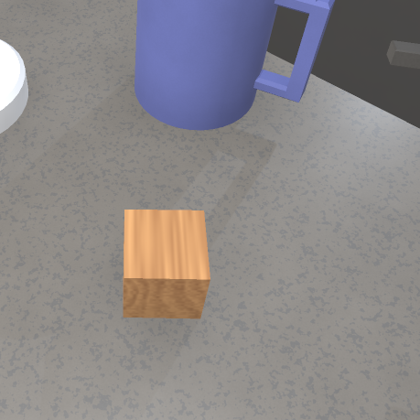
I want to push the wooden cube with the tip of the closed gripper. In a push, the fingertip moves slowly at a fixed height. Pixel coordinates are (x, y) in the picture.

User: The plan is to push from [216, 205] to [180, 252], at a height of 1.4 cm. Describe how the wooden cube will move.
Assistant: It slides, and turns clockwise by about 15° (seen from above).
